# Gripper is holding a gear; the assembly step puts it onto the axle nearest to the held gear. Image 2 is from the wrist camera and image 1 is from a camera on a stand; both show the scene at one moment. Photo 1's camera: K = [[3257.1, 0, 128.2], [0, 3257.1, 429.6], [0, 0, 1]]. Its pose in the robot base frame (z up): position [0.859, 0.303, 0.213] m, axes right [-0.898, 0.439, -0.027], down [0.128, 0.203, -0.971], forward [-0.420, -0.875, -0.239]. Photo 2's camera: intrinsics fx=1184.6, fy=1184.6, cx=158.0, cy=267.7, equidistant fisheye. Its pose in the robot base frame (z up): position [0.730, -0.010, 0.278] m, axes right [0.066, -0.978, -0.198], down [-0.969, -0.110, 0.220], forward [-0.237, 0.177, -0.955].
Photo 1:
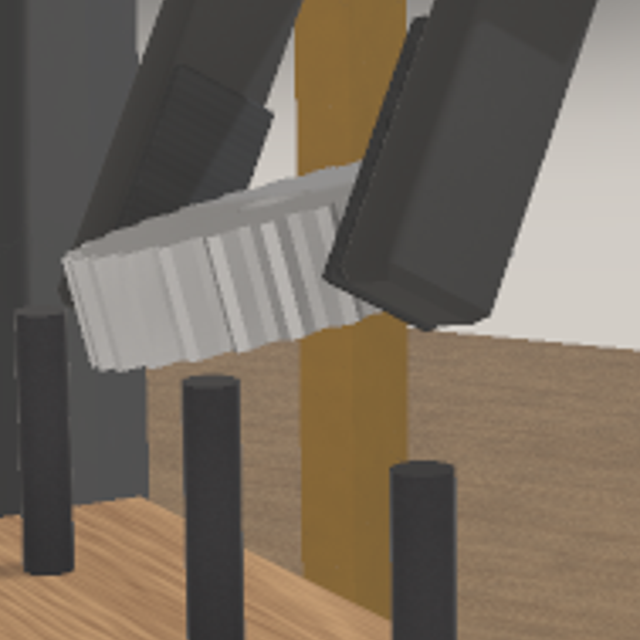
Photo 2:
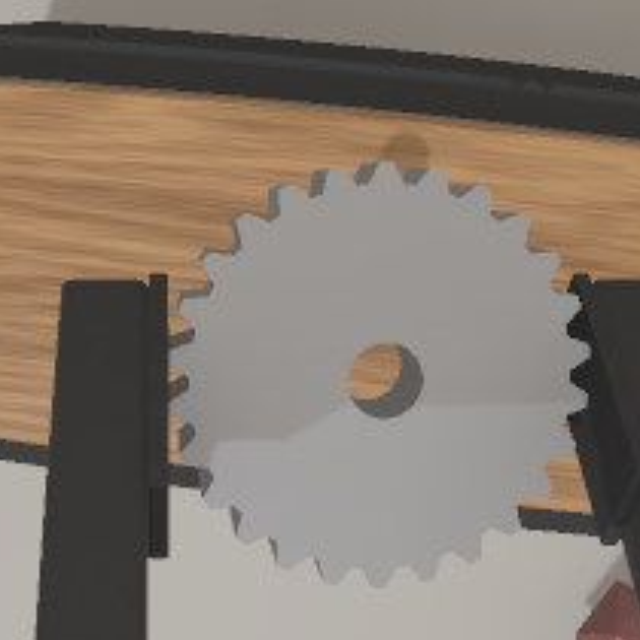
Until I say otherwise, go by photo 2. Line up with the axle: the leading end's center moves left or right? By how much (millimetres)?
left, 6.3 mm

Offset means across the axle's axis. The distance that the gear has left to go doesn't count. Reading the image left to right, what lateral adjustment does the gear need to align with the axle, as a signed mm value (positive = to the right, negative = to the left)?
-6.3 mm

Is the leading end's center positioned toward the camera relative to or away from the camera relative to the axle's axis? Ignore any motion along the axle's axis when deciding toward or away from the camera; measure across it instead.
toward

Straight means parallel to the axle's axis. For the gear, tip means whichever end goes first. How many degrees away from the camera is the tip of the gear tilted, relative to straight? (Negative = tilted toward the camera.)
10.7°

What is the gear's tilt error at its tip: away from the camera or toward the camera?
The tip is off by 10.7° away from the camera.

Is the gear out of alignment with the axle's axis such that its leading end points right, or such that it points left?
left
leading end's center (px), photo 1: [302, 308]
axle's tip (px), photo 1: [422, 468]
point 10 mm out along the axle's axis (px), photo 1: [422, 382]
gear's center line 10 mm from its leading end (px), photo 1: [279, 222]
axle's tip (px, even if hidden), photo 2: [312, 396]
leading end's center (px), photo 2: [366, 364]
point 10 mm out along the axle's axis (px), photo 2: [306, 421]
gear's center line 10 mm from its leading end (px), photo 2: [381, 377]
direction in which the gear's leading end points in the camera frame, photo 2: [0.00, -0.06, 1.00]
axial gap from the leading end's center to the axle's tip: 18.7 mm
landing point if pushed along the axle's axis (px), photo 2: [370, 324]
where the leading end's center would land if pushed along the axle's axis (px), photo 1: [304, 469]

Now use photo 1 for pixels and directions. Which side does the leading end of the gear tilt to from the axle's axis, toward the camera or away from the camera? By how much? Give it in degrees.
toward, 4.3°
